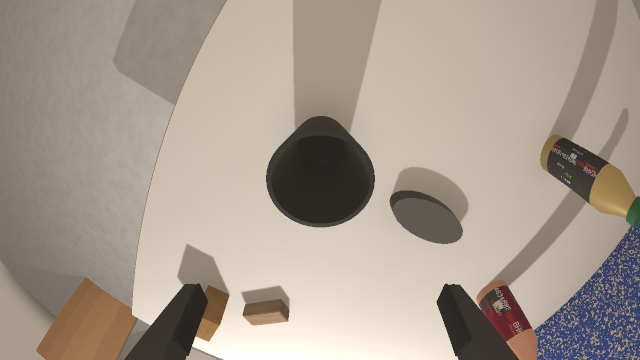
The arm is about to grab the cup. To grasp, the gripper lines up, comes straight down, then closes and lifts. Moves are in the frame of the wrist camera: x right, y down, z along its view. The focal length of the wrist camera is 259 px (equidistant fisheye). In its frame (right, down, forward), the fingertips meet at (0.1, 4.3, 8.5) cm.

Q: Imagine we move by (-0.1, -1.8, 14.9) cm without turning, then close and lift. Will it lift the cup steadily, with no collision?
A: No.
